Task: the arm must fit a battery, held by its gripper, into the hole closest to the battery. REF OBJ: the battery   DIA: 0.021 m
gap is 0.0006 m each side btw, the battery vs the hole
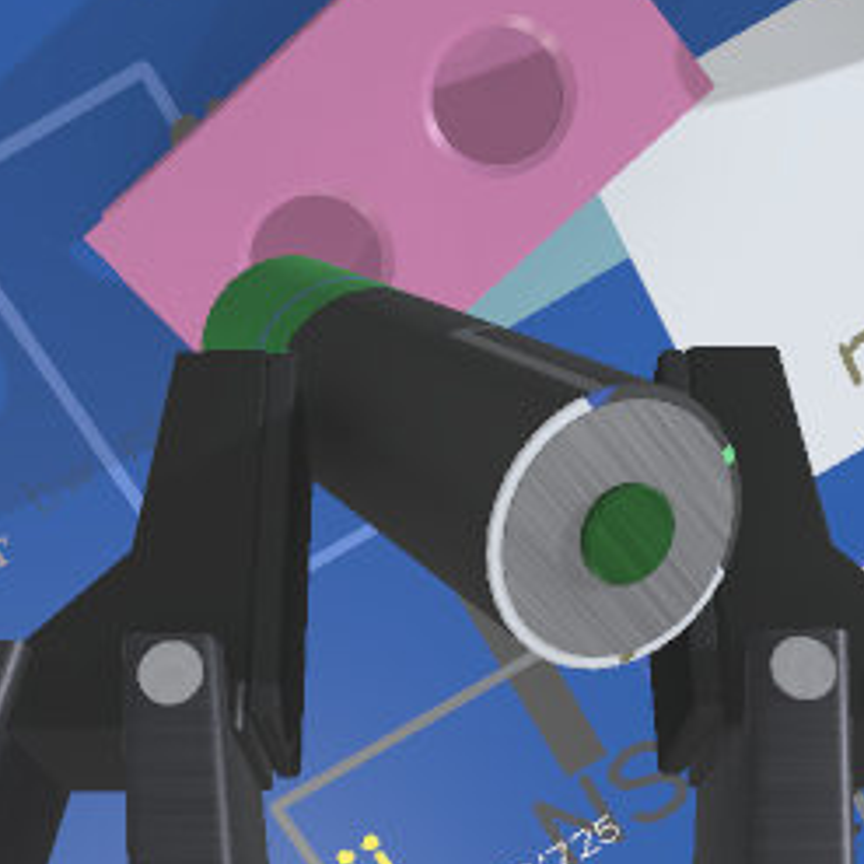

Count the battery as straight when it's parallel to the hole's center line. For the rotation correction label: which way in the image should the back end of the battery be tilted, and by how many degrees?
Left, 16.1°
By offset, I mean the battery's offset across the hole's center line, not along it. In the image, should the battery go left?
No
